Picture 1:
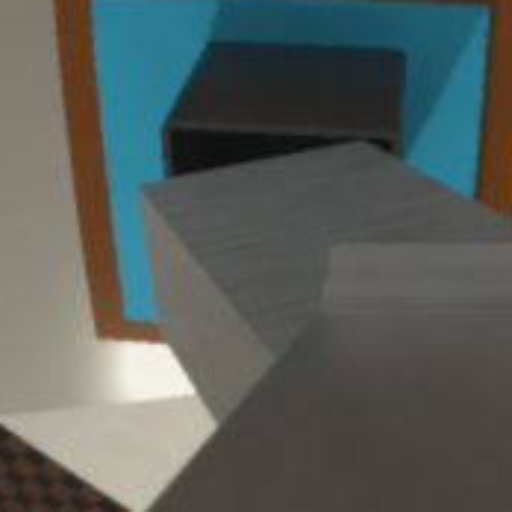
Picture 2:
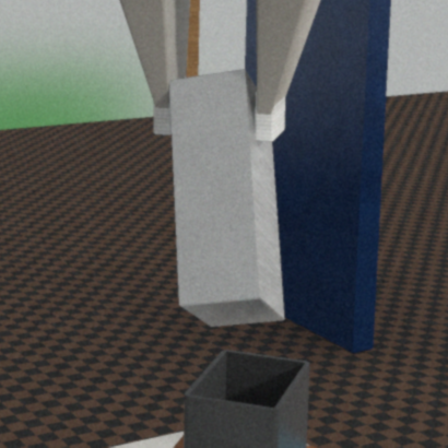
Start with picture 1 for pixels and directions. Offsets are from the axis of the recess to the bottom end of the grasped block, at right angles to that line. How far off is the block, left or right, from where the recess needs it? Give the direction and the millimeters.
2 mm left
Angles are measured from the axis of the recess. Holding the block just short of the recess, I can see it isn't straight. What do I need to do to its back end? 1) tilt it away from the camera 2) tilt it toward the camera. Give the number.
1
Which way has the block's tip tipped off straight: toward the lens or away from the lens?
Away from the lens, by 21°.
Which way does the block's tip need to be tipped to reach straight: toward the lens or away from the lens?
Toward the lens, by 21°.
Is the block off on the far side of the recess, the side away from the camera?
No
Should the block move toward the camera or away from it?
away
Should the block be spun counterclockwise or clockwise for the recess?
Clockwise
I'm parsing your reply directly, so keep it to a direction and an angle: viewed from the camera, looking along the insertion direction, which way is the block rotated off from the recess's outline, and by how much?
counterclockwise 4°
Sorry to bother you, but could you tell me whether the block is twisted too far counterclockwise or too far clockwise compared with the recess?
Counterclockwise
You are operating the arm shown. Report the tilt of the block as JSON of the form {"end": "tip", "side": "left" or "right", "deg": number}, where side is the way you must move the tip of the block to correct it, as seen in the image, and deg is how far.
{"end": "tip", "side": "right", "deg": 23}
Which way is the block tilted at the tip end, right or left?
Left
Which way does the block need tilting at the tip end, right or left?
Right
